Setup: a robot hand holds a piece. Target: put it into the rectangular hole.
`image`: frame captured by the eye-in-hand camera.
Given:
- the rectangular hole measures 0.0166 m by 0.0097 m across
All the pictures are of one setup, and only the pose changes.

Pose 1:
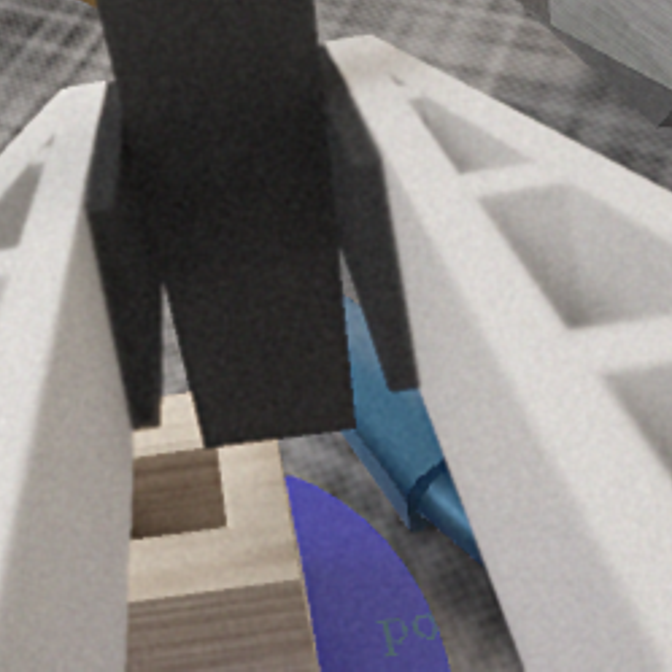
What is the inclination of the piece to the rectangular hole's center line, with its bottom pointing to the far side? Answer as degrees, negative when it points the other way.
+1
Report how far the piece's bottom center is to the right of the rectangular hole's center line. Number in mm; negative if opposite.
+15.7
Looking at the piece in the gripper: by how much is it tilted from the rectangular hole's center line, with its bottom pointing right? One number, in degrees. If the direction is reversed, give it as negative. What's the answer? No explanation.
-1

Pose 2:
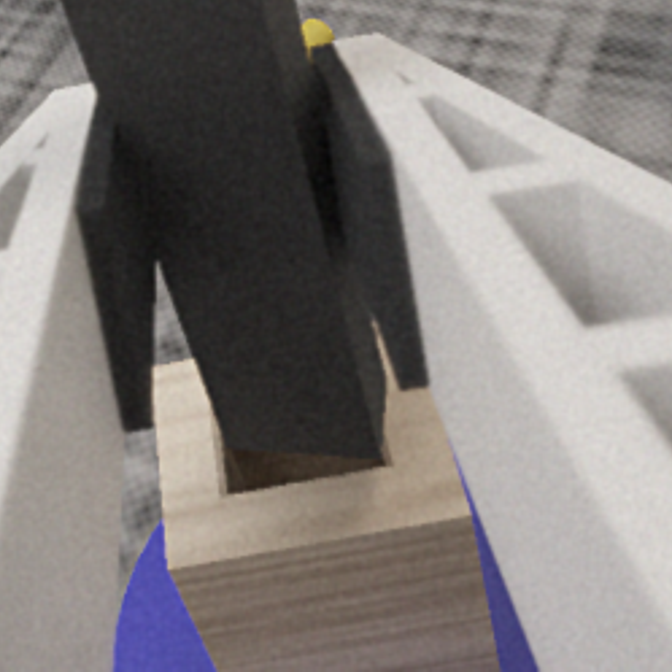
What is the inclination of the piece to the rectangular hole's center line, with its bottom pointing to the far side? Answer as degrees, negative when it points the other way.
-3
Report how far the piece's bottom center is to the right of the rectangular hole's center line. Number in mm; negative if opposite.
+1.7
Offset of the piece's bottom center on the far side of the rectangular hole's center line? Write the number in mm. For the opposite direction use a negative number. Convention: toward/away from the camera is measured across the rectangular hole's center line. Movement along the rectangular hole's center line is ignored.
+0.3

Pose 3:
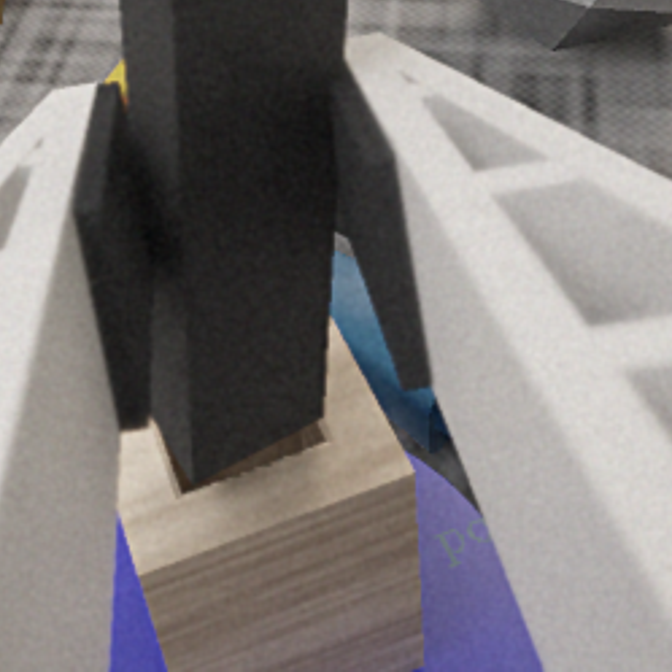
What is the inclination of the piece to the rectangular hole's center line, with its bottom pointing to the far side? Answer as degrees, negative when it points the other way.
-1
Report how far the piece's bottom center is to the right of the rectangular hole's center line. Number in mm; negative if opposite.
0.0
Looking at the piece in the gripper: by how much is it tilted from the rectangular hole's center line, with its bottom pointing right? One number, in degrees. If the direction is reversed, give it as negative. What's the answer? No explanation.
-6
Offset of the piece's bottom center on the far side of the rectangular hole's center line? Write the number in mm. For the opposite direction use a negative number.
-1.7

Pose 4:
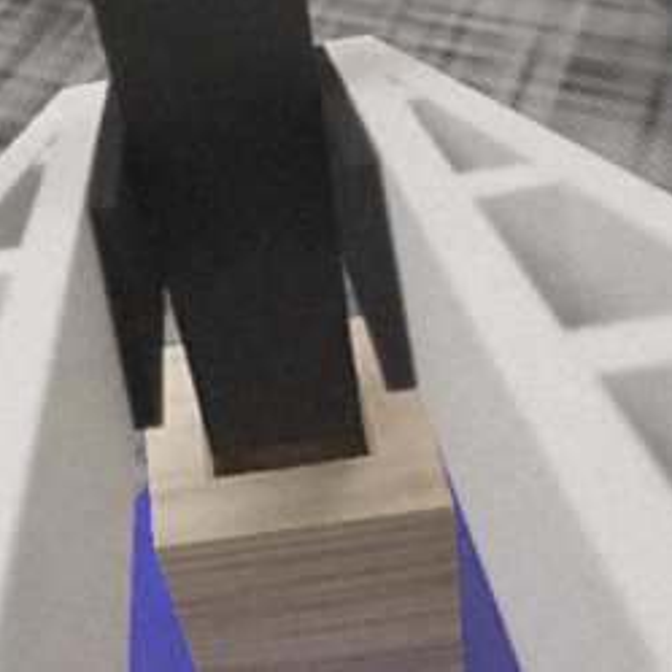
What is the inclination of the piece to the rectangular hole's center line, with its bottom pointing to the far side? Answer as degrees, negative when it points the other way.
0
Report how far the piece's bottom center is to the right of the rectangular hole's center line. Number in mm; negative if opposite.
0.0
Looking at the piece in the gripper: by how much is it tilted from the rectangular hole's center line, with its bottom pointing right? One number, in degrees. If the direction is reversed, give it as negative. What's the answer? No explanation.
0
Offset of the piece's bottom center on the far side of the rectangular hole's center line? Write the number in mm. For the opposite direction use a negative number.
0.0

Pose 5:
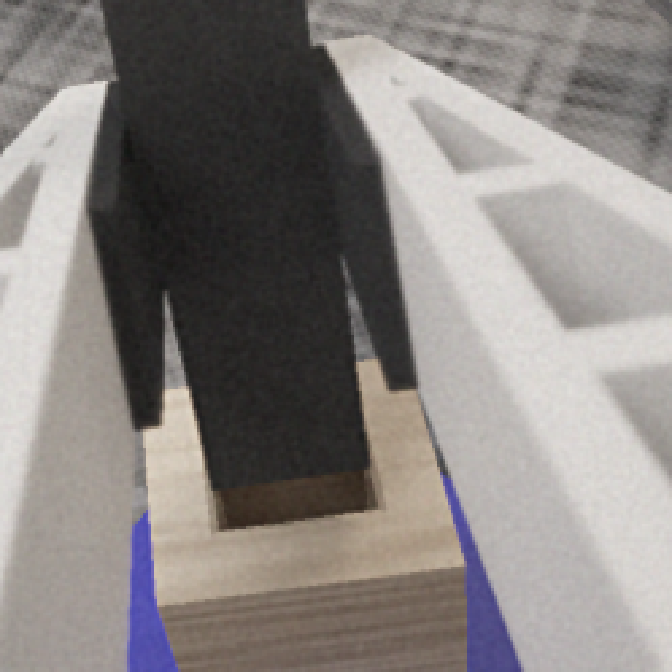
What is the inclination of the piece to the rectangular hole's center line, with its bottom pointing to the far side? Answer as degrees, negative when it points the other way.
-11
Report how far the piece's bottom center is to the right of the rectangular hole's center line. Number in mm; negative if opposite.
0.0
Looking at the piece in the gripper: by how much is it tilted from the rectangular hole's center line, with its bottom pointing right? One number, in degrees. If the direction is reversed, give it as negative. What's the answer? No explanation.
0
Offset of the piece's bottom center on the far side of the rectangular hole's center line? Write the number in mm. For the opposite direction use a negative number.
+0.1

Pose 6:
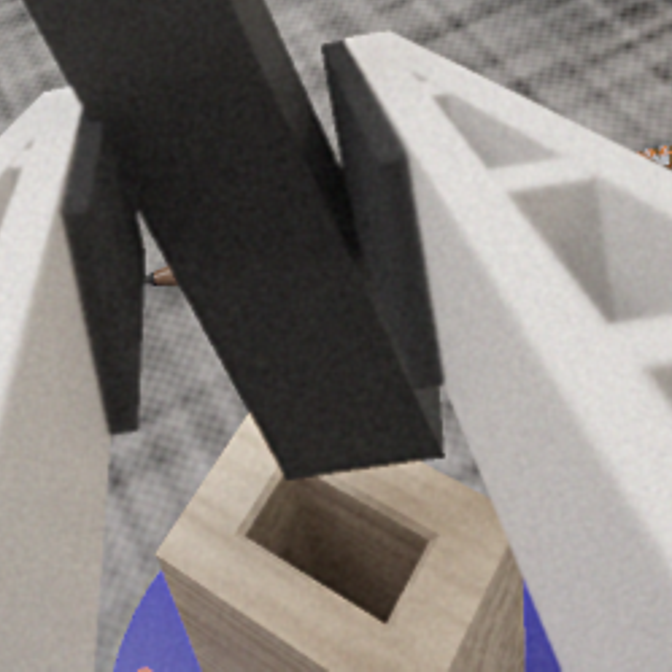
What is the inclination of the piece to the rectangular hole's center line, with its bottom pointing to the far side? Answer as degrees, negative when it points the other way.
-12
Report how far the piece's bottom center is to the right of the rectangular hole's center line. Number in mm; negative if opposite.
+4.9
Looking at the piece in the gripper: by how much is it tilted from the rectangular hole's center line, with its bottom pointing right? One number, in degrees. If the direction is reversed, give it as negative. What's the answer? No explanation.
+12
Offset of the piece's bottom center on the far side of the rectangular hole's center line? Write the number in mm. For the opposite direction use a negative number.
+4.1
